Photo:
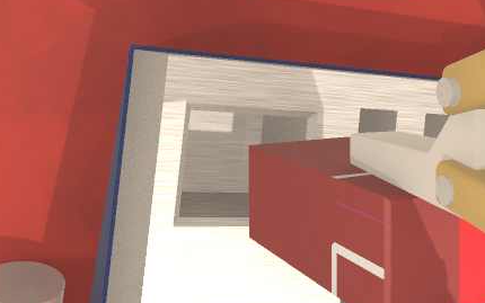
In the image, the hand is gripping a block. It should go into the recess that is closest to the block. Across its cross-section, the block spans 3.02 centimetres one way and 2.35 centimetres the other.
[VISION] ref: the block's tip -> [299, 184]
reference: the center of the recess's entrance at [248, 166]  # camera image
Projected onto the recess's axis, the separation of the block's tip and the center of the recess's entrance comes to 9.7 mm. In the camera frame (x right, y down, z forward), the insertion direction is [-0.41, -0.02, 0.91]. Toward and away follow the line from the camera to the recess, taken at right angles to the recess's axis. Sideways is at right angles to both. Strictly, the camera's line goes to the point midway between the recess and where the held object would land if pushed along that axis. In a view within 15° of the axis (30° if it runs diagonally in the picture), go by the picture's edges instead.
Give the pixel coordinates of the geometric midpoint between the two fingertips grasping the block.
[375, 216]
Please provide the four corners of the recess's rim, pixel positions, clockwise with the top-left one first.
[192, 110], [311, 118], [300, 219], [181, 219]
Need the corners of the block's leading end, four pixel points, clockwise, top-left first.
[250, 147], [345, 139], [345, 218], [250, 232]
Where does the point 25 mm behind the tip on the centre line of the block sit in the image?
[351, 206]
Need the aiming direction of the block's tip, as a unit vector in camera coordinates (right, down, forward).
[-0.43, -0.02, 0.90]
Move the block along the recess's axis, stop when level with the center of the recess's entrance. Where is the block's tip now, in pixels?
[283, 176]
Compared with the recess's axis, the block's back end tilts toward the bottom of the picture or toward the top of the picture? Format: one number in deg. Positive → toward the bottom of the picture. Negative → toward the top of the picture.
-1
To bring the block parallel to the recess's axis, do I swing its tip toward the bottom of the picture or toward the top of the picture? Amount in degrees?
1° up
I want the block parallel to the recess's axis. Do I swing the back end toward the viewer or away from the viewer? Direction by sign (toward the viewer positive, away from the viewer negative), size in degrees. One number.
1
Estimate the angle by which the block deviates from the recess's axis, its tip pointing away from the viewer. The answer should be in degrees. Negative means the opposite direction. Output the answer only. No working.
-1
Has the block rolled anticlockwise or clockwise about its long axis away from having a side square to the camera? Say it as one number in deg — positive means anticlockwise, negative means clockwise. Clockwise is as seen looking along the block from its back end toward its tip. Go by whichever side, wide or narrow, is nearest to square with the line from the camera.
26
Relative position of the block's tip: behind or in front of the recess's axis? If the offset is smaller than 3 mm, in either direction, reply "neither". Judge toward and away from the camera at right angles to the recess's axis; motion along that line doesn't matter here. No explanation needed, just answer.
behind
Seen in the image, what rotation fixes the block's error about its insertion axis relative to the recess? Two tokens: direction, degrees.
clockwise 7
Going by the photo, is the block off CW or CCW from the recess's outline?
It's off 7° CCW.
